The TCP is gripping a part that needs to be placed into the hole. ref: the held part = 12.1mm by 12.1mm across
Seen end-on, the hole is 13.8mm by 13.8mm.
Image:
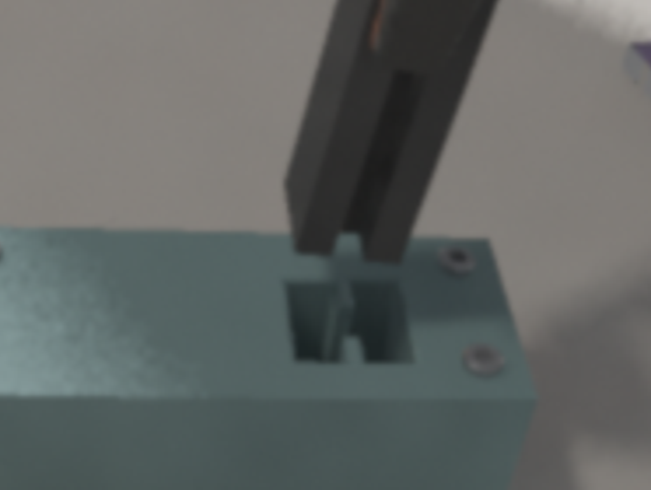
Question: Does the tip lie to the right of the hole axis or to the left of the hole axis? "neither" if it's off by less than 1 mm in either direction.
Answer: left
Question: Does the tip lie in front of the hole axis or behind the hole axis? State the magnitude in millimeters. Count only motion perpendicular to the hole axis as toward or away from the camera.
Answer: behind, 3 mm
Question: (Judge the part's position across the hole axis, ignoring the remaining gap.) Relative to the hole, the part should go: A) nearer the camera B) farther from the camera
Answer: A
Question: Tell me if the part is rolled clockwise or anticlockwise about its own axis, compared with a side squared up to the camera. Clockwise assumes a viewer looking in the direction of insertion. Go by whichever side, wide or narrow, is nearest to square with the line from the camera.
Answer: anticlockwise
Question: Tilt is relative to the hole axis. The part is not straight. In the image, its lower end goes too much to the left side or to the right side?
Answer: left
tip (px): (340, 223)
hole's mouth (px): (349, 319)
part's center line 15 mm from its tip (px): (375, 116)
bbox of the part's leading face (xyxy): [284, 184, 398, 264]
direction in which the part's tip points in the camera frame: [-0.22, 0.71, 0.67]
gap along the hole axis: 11 mm
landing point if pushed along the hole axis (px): (328, 295)
